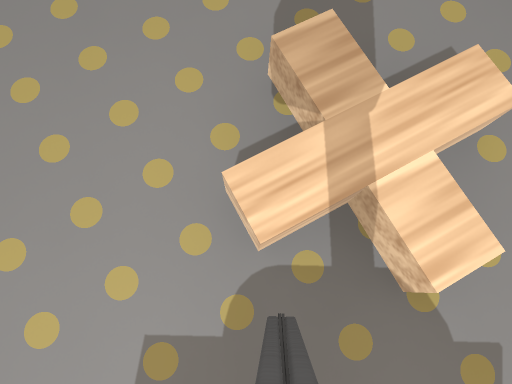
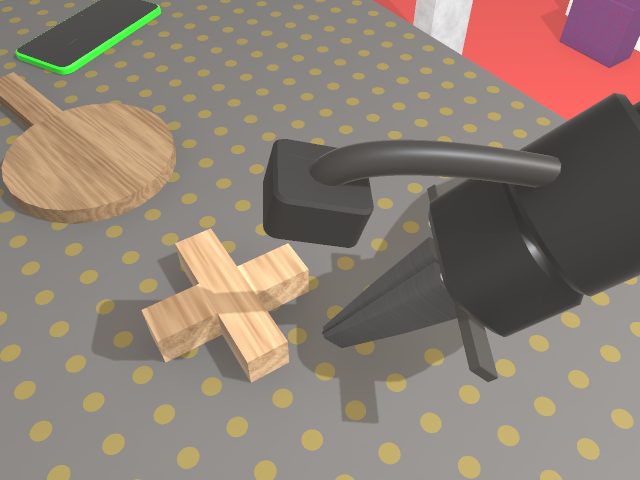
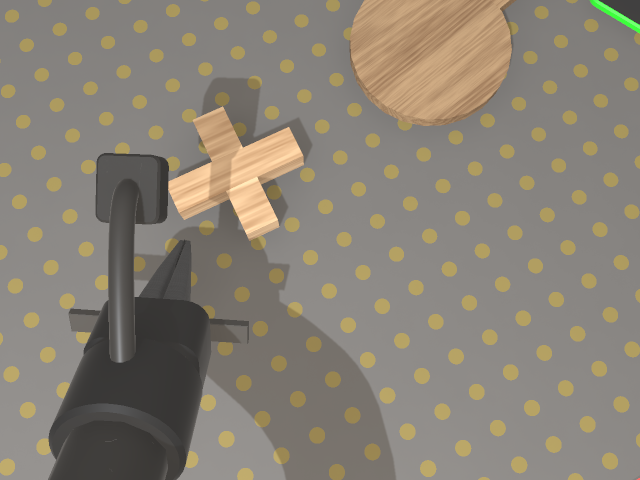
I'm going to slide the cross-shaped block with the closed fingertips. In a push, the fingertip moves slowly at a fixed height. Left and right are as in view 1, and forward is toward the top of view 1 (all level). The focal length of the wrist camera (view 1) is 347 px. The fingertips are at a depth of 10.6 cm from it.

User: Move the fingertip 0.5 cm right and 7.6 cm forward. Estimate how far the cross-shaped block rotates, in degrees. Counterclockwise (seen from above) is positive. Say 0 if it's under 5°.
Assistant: -45
